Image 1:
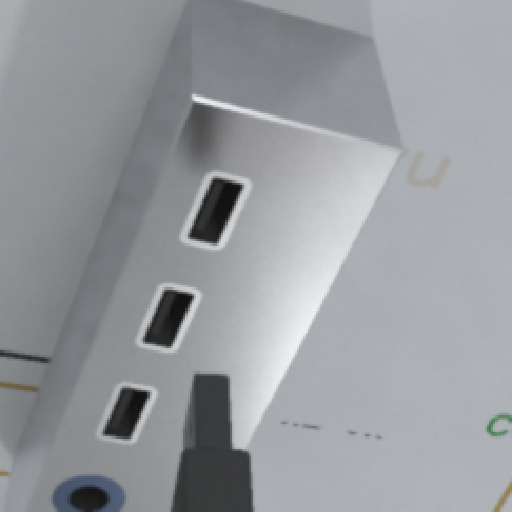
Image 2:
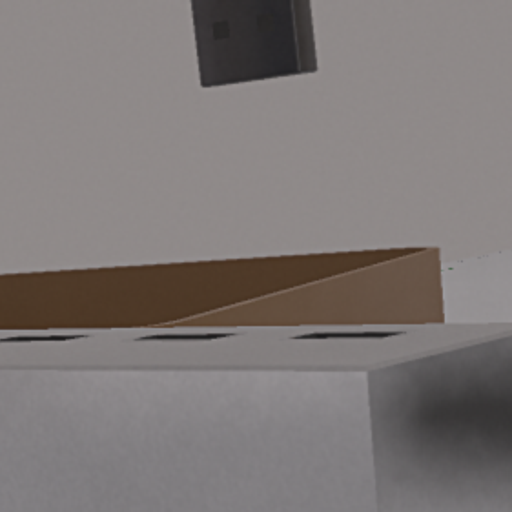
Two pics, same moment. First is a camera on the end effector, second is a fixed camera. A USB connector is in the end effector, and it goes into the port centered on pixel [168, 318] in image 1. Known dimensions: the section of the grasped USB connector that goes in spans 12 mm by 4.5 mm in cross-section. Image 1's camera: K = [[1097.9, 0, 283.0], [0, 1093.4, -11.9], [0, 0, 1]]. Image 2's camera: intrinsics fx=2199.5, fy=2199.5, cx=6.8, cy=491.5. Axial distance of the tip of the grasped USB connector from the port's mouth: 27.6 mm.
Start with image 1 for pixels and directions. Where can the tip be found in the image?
(205, 403)
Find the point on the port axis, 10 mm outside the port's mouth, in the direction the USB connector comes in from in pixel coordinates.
(166, 369)
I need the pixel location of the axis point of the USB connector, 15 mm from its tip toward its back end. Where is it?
(208, 510)
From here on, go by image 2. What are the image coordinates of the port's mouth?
(183, 337)
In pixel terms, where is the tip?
(259, 80)
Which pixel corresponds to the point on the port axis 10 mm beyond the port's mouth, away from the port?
(175, 249)
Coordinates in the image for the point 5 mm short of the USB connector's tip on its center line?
(253, 32)
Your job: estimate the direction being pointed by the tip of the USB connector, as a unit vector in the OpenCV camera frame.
[0.13, 0.98, 0.16]
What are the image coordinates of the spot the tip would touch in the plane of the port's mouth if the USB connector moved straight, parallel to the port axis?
(280, 337)
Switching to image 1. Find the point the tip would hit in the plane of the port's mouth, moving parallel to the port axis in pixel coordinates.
(203, 253)
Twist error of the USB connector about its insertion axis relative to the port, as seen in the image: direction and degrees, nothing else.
counterclockwise 11°
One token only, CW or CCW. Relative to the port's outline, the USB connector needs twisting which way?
CW
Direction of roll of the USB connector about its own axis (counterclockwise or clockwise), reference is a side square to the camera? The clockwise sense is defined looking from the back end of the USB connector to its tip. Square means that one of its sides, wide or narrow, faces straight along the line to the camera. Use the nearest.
Clockwise
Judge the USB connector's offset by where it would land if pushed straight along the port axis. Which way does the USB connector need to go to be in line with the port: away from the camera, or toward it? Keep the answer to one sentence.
It needs to go away from the camera.
